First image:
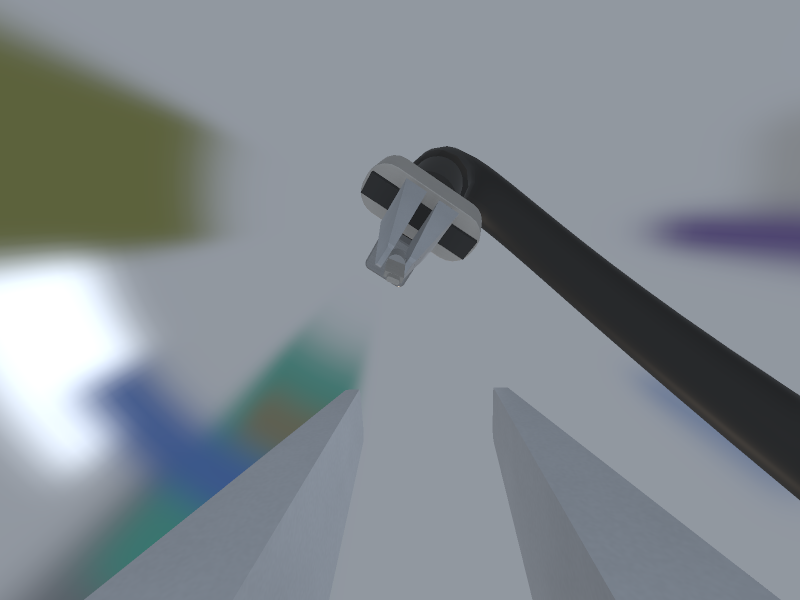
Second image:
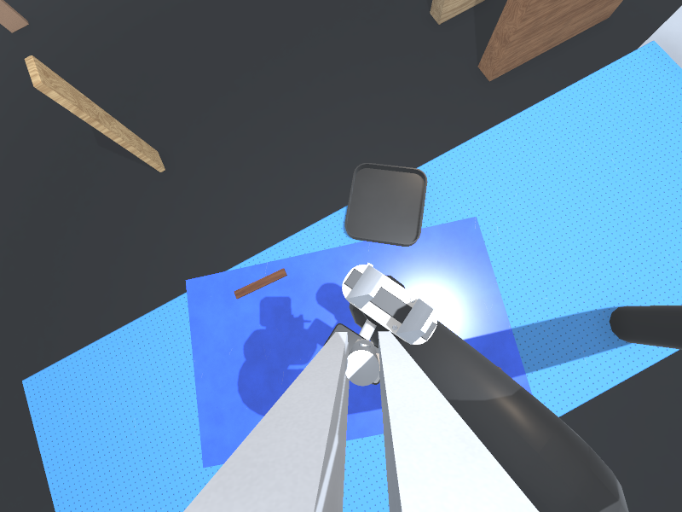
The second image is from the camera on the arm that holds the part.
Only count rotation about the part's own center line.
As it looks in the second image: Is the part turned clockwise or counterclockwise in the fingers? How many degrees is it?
10° clockwise
